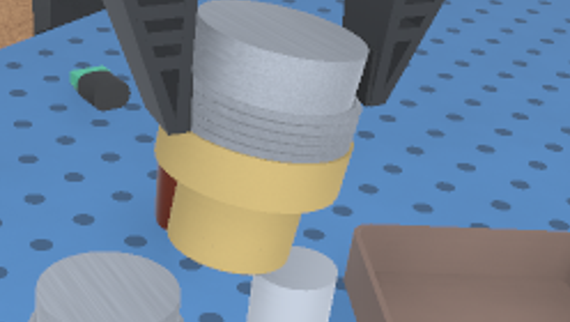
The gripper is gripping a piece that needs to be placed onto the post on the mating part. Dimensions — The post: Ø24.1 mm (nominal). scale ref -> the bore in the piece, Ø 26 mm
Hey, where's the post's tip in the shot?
[296, 267]

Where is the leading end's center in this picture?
[227, 242]

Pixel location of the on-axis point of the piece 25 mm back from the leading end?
[248, 161]

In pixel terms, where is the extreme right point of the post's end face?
[337, 272]

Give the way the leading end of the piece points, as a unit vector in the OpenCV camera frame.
[-0.20, 0.79, 0.58]

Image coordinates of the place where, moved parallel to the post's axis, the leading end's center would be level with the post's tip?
[226, 256]

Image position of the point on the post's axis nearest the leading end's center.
[298, 253]

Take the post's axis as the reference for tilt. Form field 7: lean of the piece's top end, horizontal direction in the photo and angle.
Right, 7°

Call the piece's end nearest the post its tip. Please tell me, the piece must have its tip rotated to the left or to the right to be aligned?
To the right.

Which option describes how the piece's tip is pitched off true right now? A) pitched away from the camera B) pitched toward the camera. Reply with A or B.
B

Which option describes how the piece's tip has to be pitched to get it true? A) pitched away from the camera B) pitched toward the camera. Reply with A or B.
A

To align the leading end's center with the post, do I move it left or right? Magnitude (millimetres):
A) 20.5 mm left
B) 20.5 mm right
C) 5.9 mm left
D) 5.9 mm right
B

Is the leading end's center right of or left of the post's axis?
Left
